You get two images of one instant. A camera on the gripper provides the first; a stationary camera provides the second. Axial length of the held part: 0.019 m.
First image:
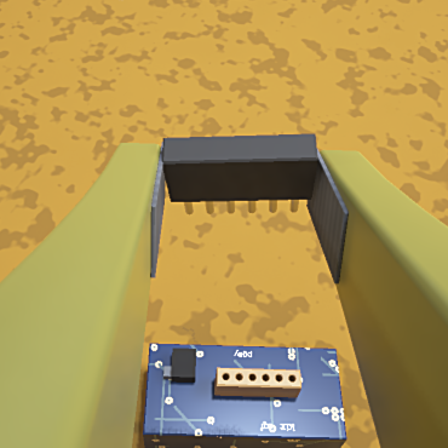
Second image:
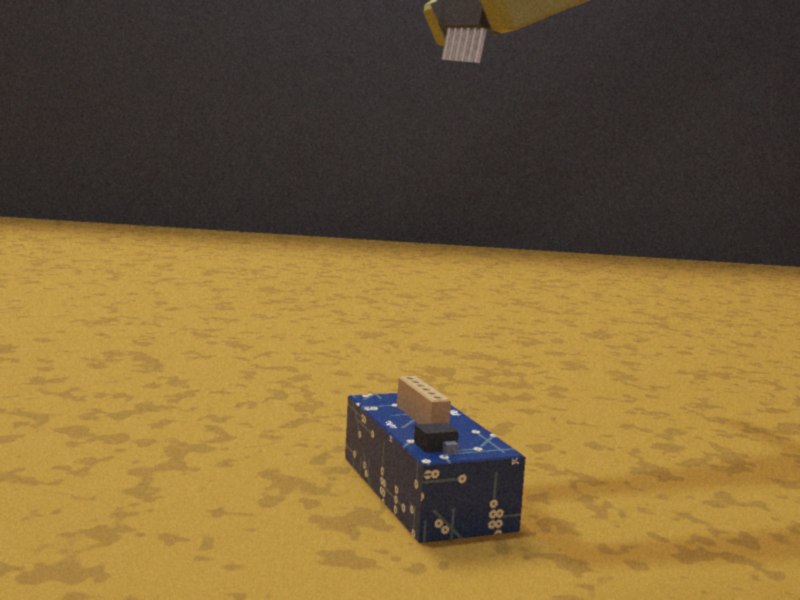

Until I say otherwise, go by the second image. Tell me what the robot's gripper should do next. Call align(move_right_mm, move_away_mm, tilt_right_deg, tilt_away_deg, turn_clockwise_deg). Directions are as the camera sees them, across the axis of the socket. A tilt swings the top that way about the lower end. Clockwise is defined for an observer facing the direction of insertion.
align(-3.6, 10.5, -8, 3, 0)
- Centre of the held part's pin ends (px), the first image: (241, 209)
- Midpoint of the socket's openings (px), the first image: (259, 377)
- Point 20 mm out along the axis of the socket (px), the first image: (267, 347)
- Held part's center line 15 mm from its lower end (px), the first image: (239, 162)
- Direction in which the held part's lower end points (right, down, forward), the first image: [0.07, 0.54, 0.84]
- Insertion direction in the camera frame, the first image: [-0.04, 0.62, 0.78]
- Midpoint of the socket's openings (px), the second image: (423, 387)
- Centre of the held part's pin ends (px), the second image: (459, 61)
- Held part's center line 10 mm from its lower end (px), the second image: (469, 14)
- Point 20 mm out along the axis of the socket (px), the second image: (428, 307)
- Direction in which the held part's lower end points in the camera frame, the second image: [-0.19, 0.96, 0.22]
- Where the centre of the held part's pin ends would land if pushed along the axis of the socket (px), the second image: (438, 400)
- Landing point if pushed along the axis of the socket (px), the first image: (217, 372)
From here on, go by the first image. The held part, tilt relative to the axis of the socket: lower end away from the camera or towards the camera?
Away
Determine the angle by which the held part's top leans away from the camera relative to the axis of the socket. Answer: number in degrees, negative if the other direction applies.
-7
